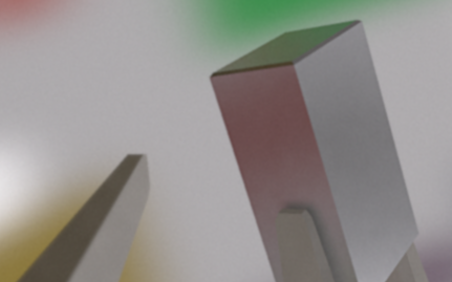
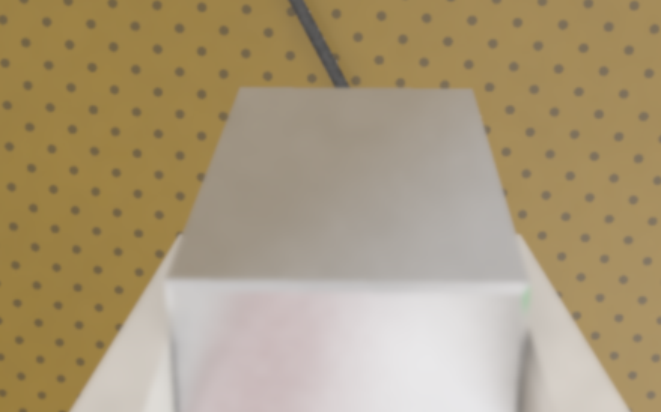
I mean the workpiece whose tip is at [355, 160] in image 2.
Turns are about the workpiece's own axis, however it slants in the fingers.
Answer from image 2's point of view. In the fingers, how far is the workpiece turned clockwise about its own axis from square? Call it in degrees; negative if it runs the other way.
0

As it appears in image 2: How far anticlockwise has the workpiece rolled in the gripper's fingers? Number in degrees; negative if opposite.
0

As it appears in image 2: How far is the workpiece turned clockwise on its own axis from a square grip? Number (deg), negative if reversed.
0

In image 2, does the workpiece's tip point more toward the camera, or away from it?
away
